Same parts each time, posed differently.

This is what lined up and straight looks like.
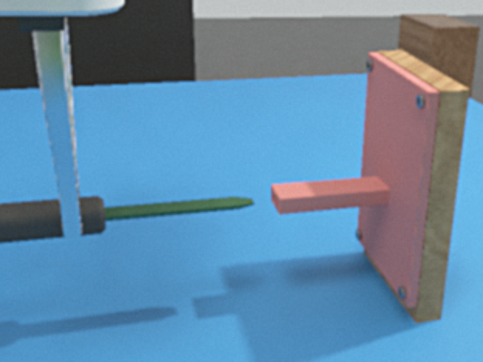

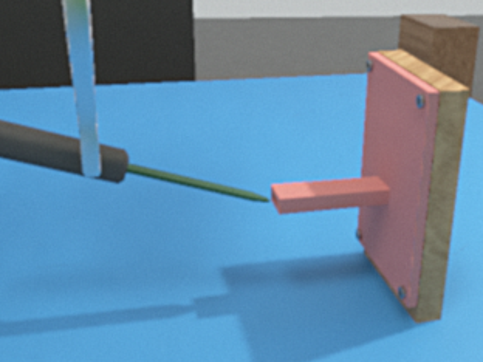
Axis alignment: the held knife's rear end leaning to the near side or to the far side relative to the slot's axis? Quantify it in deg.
Near side, 4 degrees

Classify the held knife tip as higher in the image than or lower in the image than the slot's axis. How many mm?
0.0 mm
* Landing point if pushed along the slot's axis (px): [274, 199]

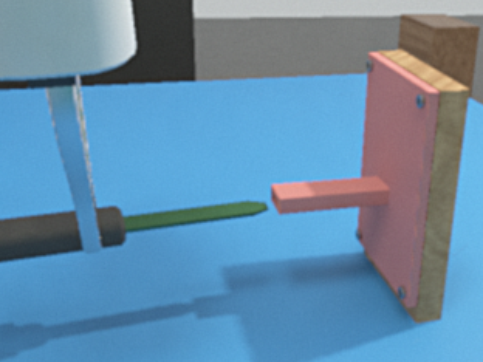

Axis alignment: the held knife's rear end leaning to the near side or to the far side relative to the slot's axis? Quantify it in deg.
Near side, 4 degrees

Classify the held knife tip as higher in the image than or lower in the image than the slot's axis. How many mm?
Lower, 2.8 mm
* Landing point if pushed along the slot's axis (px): [274, 205]

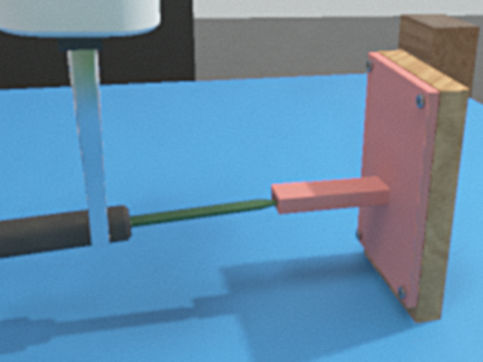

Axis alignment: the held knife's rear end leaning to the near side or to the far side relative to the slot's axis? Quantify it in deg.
Far side, 2 degrees

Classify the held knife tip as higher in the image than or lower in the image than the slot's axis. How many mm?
Lower, 1.3 mm
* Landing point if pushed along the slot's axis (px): [276, 202]

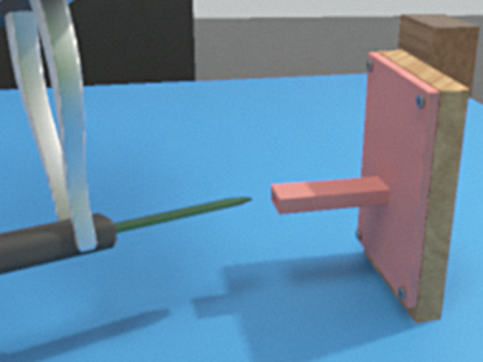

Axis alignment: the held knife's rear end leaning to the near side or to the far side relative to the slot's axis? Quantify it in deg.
Near side, 17 degrees

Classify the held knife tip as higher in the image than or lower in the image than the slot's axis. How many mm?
Higher, 1.6 mm
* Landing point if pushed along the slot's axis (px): [274, 196]

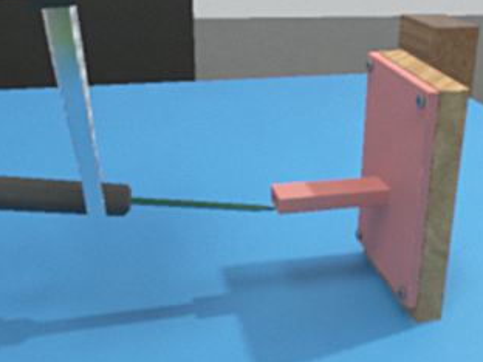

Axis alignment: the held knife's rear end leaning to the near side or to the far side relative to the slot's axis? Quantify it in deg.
Near side, 3 degrees

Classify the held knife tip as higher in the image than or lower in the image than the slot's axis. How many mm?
Lower, 4.6 mm
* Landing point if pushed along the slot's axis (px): [274, 209]

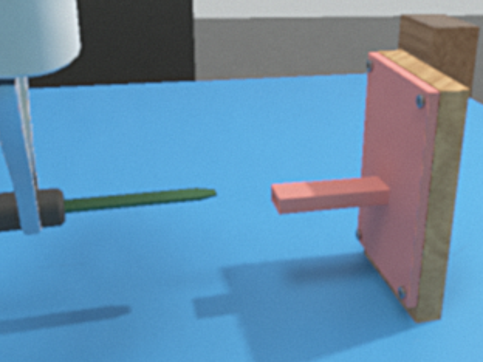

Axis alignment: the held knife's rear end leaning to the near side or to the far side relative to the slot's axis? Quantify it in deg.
Near side, 1 degree

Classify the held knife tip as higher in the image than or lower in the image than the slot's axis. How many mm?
Higher, 5.7 mm
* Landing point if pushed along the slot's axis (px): [271, 187]
